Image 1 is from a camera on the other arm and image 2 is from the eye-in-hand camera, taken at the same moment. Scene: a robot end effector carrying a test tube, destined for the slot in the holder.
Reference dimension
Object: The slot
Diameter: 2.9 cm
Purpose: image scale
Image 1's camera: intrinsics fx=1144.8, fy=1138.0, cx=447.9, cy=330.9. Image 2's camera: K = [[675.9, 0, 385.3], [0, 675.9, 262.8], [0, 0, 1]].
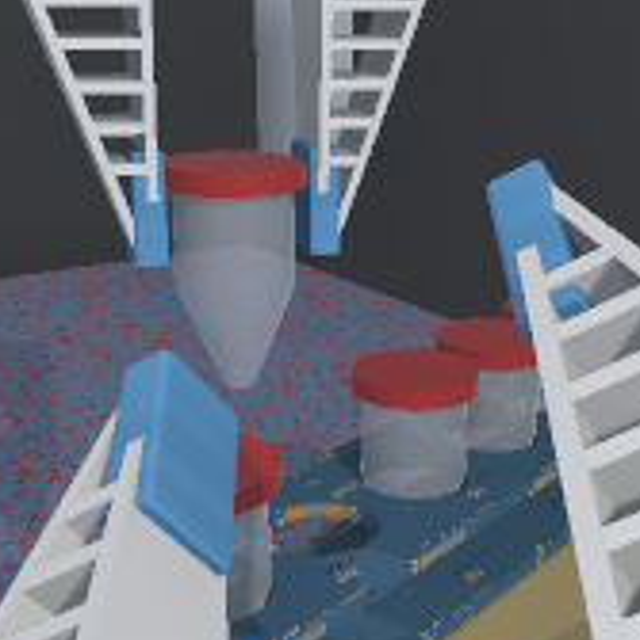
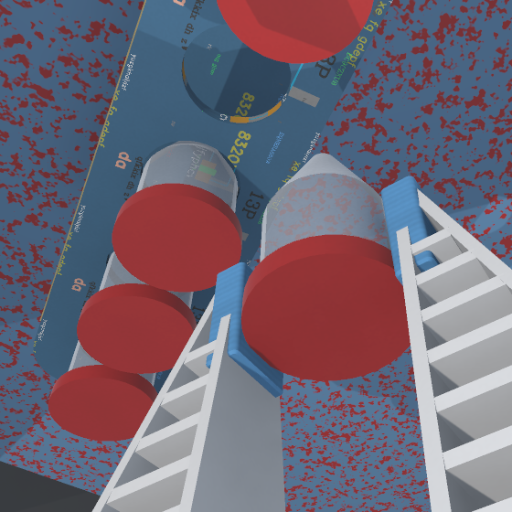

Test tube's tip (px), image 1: (239,383)
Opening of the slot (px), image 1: (320,526)
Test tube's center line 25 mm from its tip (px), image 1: (236,284)
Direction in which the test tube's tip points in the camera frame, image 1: [-0.02, 0.95, 0.30]
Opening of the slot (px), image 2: (237,76)
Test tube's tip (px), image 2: (322,165)
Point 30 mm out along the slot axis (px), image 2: (229,132)
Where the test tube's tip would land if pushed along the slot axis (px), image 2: (319,103)
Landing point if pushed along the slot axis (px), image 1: (243,504)
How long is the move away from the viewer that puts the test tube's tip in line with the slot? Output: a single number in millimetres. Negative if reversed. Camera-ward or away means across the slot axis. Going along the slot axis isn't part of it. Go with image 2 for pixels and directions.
-6.1
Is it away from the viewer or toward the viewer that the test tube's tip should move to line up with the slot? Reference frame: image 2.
Toward
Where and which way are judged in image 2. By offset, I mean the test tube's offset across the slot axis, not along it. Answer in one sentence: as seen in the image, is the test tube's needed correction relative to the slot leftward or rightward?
Its needed correction is leftward.
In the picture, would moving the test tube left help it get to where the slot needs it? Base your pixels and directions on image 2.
Yes
